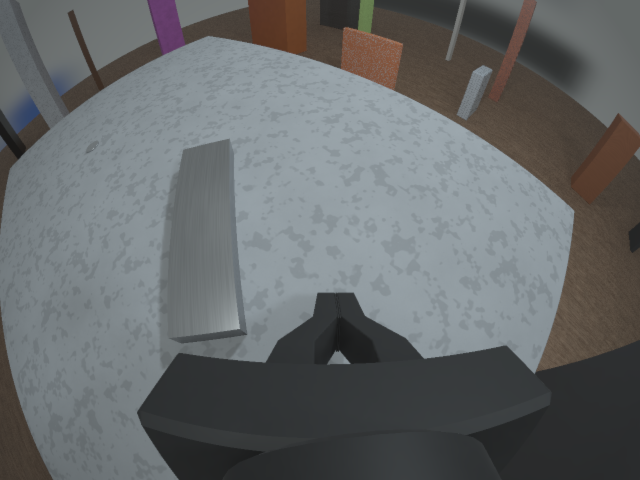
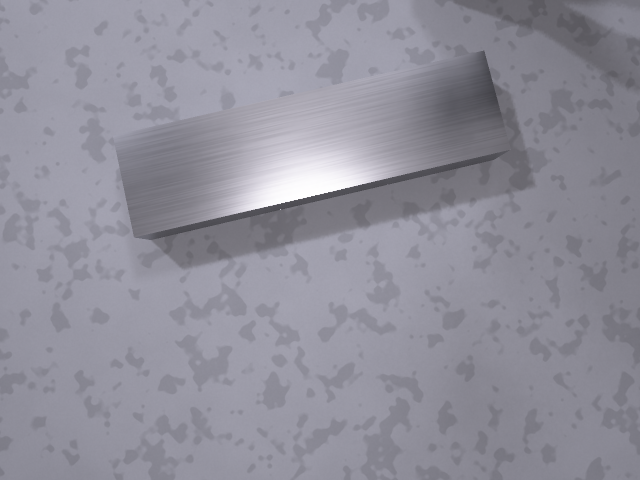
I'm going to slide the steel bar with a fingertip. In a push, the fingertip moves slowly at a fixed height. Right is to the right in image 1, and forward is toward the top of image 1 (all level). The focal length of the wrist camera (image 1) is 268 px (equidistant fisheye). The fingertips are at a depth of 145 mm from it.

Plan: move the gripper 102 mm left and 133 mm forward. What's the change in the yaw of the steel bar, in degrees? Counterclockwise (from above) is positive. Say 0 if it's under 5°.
14

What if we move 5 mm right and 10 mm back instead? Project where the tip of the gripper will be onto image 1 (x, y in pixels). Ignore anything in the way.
(345, 326)

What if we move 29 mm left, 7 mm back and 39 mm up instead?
(270, 299)
